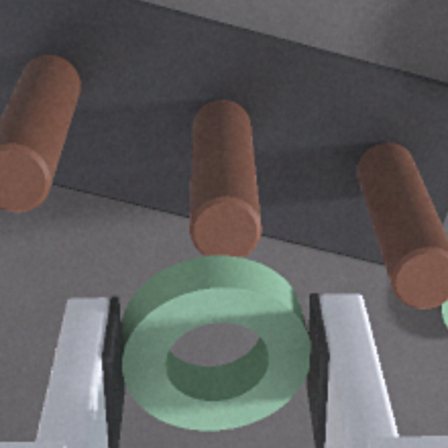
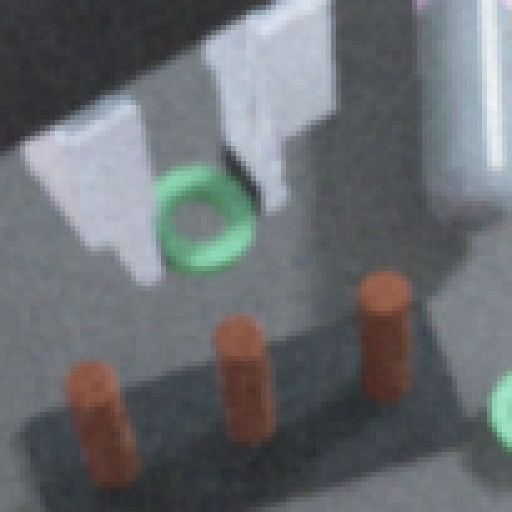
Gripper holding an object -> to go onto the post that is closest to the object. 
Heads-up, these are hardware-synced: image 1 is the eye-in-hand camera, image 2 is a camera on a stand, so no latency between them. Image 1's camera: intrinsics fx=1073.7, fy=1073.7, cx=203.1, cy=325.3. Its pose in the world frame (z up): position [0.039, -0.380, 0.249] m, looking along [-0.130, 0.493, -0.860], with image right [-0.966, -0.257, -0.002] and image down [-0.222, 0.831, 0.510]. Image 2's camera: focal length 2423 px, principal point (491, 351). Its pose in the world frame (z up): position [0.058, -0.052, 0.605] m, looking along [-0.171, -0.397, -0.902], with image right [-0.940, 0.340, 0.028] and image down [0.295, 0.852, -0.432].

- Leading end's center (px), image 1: (212, 328)
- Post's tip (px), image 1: (225, 231)
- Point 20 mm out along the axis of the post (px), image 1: (227, 288)
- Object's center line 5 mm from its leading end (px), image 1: (216, 353)
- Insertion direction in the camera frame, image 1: [0.00, -0.51, 0.86]
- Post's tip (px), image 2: (238, 337)
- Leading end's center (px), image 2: (196, 228)
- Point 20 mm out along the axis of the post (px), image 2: (232, 299)
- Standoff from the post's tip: 45.1 mm
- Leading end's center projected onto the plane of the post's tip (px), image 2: (211, 318)
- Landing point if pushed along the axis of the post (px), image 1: (210, 189)
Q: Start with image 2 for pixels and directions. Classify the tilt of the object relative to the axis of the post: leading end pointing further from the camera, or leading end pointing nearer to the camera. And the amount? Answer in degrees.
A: Further, 6°
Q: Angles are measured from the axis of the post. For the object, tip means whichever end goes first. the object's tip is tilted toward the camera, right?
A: no
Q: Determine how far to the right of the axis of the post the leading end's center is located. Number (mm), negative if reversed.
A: -5.4
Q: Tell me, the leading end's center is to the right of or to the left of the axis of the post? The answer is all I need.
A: Left
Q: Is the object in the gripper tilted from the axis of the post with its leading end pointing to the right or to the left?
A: Left
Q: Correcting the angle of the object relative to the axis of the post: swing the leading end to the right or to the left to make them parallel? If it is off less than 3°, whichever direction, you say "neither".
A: Right
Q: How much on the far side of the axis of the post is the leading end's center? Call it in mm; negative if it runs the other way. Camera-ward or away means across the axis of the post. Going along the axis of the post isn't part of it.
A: 6.1
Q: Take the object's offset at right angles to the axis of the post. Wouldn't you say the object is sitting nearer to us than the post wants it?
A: No
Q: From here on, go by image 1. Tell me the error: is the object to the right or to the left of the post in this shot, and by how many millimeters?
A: To the left, 2.3 millimeters
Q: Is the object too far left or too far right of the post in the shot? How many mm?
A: Left, 2.3 mm
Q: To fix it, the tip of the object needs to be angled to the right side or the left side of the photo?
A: It needs to be angled to the right side.
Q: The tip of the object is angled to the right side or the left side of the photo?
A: It is angled to the left side.
